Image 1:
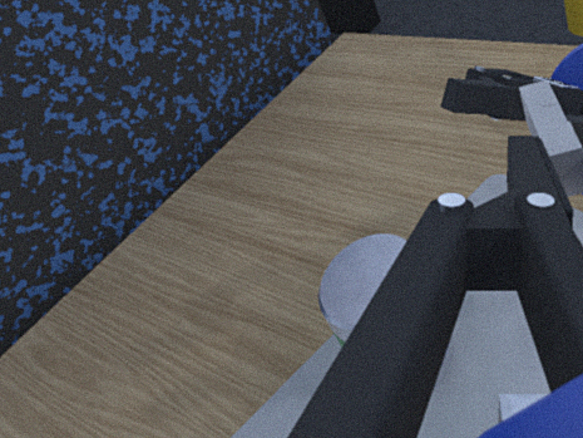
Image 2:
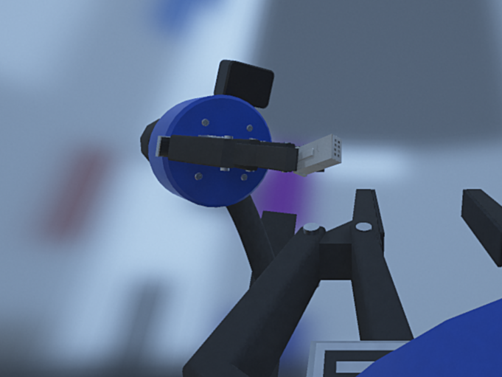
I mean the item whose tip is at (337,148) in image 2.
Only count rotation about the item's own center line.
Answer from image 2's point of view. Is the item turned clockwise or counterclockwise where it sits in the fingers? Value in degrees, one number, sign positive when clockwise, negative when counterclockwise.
+14
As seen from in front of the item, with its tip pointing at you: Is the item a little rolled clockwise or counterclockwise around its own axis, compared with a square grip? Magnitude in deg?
14° clockwise
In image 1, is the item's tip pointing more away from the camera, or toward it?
away
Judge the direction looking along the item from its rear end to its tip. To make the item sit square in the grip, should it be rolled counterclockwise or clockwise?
clockwise
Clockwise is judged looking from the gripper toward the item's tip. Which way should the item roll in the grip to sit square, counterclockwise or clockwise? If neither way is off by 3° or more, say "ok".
clockwise
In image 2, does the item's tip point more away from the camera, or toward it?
toward
